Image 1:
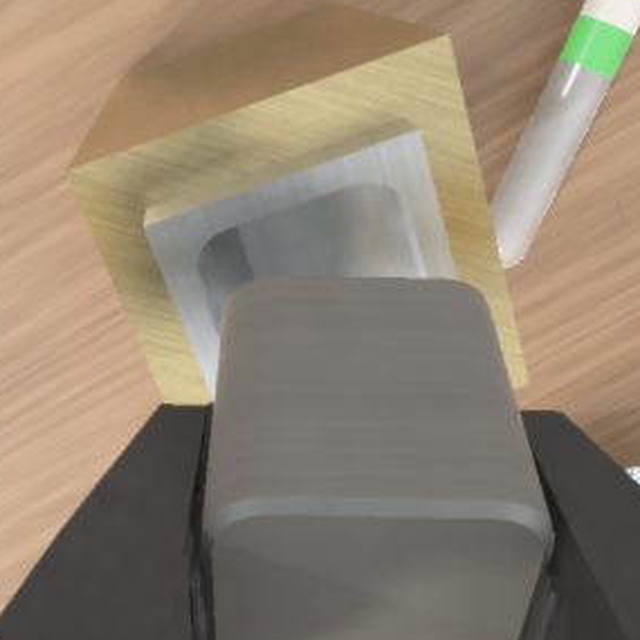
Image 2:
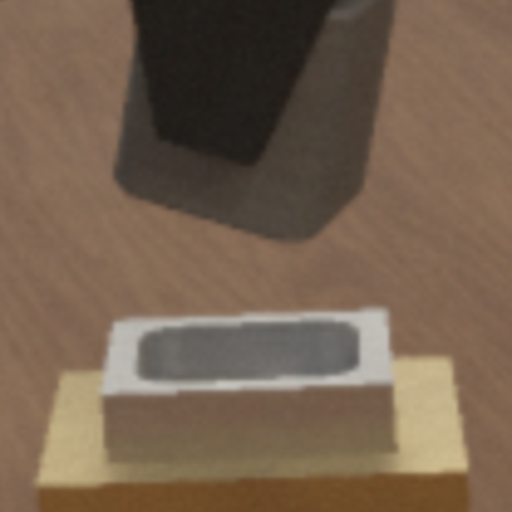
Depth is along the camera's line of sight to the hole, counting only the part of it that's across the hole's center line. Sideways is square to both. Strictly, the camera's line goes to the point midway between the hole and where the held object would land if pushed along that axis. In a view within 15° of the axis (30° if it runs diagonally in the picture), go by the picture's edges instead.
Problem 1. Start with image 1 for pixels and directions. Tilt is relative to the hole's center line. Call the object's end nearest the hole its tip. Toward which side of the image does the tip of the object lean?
Right
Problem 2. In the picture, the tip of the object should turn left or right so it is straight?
left
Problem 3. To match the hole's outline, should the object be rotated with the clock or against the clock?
against
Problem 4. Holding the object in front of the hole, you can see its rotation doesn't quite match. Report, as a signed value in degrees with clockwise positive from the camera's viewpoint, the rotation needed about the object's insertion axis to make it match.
-18 degrees
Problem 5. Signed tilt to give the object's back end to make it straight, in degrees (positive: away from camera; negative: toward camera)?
-13°
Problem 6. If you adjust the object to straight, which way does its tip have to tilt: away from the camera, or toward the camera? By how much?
Away from the camera, 13 degrees
